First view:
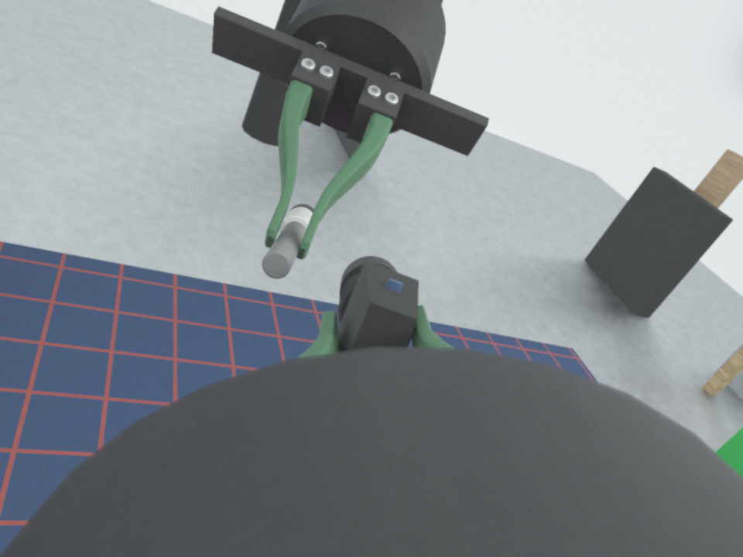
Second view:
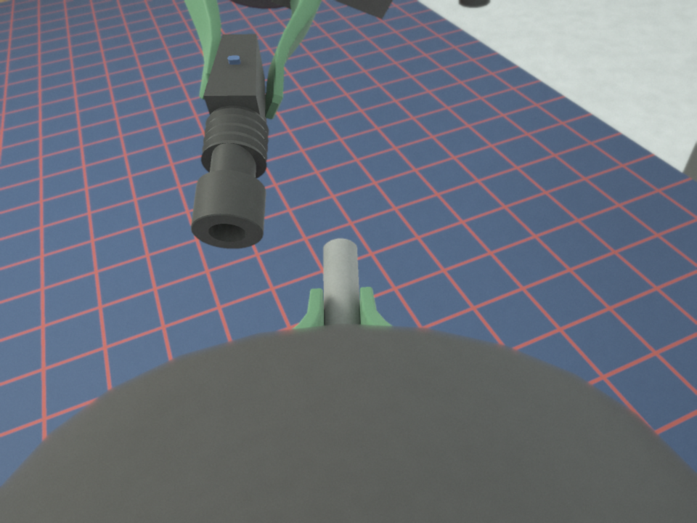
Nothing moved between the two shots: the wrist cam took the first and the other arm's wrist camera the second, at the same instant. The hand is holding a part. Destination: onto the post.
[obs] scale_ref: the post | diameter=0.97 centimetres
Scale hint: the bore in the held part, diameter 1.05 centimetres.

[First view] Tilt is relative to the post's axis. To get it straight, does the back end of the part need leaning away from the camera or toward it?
Away from the camera
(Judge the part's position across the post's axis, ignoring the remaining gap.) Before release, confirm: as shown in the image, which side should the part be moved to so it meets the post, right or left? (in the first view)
Left
